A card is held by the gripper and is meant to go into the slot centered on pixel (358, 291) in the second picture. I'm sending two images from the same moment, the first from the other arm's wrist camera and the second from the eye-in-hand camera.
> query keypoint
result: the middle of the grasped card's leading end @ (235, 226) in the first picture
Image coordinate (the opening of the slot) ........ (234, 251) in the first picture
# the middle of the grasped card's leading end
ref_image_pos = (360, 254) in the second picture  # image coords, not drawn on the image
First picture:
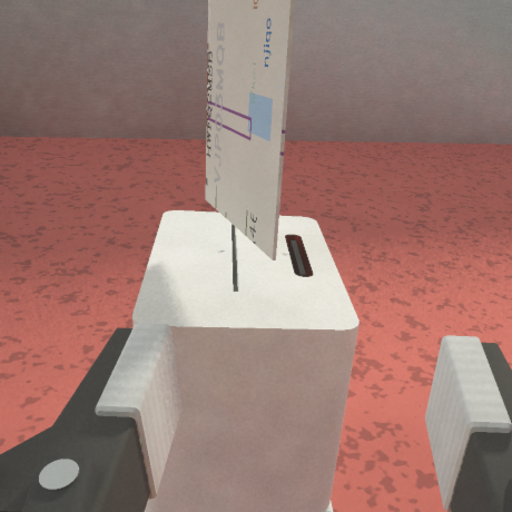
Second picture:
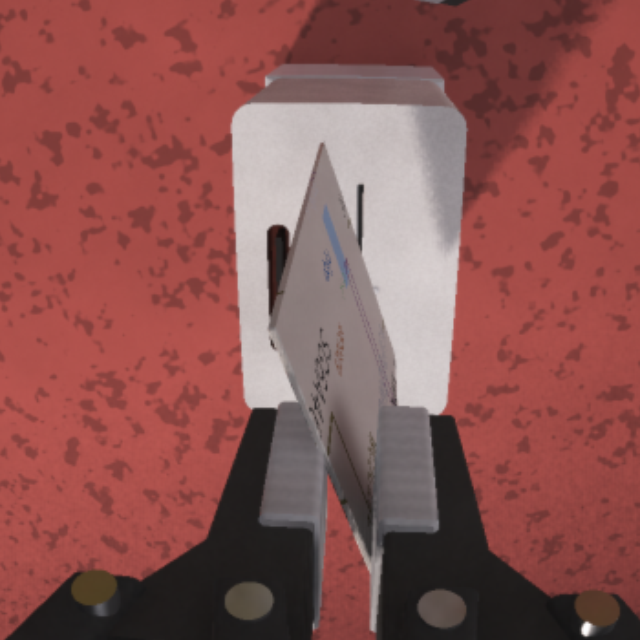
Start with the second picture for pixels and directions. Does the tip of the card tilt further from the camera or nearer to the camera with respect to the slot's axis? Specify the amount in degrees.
nearer, 3°
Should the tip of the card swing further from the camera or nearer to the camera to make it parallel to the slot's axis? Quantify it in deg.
further, 3°
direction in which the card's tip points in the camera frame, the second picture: [0.03, -0.52, 0.85]
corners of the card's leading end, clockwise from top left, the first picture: (206, 201), (209, 201), (273, 258), (270, 259)
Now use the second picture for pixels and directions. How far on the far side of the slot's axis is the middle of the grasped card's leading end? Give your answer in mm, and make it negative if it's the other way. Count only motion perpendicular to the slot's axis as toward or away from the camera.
-14.1
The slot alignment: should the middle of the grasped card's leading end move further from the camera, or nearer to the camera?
further
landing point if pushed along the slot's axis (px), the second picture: (360, 237)
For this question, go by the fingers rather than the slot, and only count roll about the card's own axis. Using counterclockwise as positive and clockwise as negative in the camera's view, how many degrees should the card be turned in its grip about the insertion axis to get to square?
-19°
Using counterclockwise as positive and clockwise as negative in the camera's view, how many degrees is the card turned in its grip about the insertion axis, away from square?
+19°
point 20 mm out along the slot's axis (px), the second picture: (357, 325)
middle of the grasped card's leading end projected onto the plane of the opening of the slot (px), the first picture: (233, 270)
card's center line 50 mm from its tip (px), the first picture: (243, 17)
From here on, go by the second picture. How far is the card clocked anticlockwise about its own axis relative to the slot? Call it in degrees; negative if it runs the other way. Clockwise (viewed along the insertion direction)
18
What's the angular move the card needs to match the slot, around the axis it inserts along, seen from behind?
18 degrees clockwise
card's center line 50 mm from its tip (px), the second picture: (354, 367)
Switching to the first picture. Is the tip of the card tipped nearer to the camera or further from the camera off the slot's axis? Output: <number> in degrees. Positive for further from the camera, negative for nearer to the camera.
-3
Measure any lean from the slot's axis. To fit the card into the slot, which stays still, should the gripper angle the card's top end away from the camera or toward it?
Angle the top end 3 degrees toward the camera.
